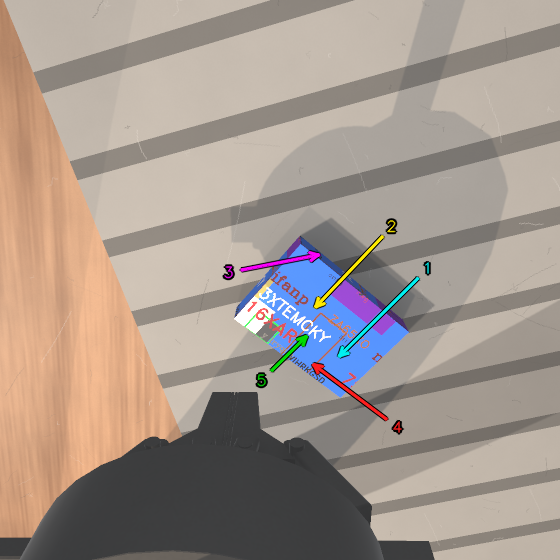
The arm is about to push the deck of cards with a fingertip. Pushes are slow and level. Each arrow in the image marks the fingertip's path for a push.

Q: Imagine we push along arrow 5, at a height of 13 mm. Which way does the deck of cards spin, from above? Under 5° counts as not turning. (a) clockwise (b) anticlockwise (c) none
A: c
